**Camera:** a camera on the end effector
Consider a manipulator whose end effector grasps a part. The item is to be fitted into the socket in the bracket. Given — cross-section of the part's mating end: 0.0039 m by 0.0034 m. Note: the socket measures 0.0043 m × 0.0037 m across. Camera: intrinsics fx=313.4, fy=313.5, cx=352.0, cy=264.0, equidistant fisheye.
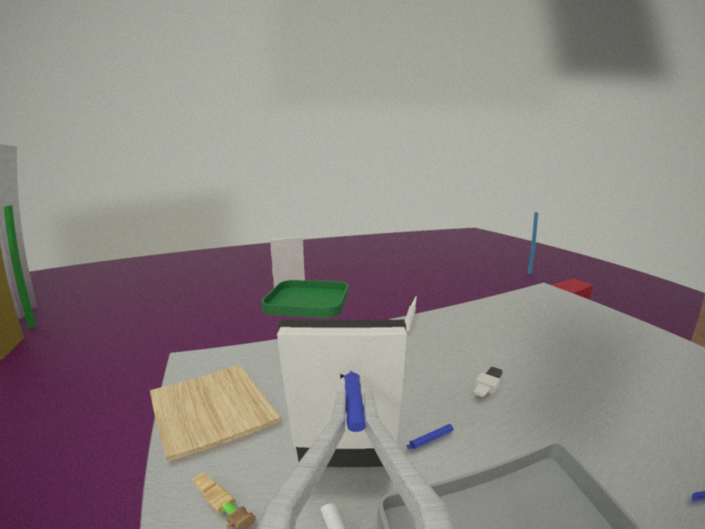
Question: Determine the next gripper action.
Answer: Tilt the part's rear end 3.1° left, pivoting on its leading end. Shift the part 5.3 mm left and 2.5 mm away from the camera. Then slide it straight in.

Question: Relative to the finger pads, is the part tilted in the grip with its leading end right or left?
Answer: Left
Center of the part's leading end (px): (351, 373)
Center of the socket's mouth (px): (342, 376)
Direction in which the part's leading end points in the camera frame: [-0.05, -0.23, 0.97]
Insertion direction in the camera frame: [0.00, -0.26, 0.96]

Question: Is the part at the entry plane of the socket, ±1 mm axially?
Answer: Yes
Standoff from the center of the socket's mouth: 0.3 mm
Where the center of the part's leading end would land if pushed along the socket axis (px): (351, 372)
